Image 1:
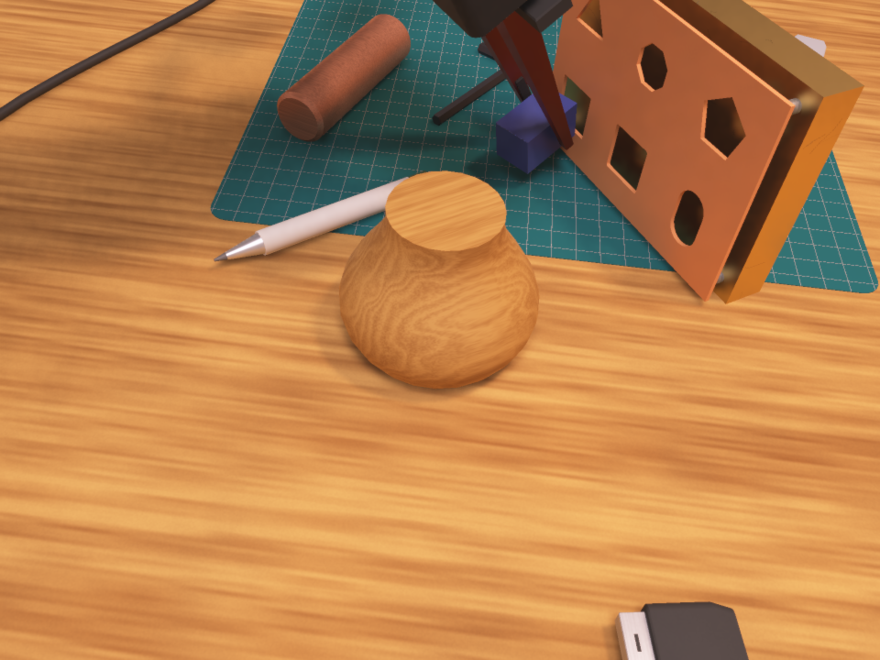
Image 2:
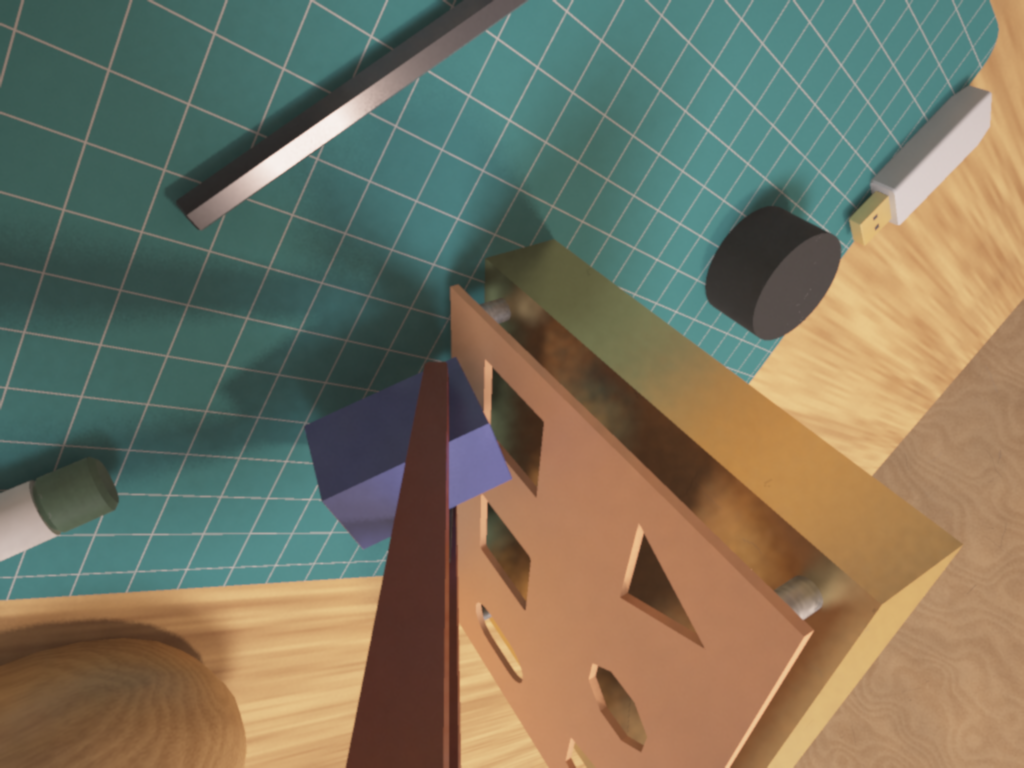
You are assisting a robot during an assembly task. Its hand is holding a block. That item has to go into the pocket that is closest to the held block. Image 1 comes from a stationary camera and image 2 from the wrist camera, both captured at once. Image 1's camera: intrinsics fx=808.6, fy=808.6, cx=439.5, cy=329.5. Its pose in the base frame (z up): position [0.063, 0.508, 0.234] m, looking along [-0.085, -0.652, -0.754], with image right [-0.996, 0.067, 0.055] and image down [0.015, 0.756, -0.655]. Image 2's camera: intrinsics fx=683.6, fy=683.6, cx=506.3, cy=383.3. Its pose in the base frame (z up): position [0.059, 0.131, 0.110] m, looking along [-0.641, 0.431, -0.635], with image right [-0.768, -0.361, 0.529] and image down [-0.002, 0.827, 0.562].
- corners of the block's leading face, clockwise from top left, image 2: (456, 356), (489, 423), (512, 478), (480, 413)

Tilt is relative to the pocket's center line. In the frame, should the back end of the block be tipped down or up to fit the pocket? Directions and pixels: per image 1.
up

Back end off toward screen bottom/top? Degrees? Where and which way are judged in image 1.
Toward screen bottom, 20°
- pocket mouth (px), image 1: (573, 106)
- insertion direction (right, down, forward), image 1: [0.89, -0.30, 0.33]
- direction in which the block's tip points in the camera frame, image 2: [0.90, -0.42, 0.08]

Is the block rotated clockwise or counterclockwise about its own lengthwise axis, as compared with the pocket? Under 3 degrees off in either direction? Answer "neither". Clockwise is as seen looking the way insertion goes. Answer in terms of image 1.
neither

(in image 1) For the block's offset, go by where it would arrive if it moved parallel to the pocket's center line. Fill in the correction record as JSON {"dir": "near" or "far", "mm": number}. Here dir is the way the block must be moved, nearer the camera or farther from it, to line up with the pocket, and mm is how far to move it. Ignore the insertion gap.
{"dir": "near", "mm": 4}
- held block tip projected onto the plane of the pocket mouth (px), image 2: (504, 409)
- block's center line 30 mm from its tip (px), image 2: (344, 483)
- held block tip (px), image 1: (560, 109)
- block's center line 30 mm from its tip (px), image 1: (515, 145)
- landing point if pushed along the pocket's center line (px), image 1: (568, 107)

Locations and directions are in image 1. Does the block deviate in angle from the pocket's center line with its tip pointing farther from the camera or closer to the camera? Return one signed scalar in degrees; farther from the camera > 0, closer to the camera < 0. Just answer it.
7
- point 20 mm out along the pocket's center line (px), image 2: (421, 465)

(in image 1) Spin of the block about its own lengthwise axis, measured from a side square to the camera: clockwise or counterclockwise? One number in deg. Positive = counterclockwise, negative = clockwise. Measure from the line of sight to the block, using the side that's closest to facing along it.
35
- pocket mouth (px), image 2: (510, 428)
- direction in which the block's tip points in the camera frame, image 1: [0.71, -0.62, 0.33]
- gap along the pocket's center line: 0.5 cm
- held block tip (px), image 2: (484, 417)
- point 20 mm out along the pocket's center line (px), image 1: (535, 116)
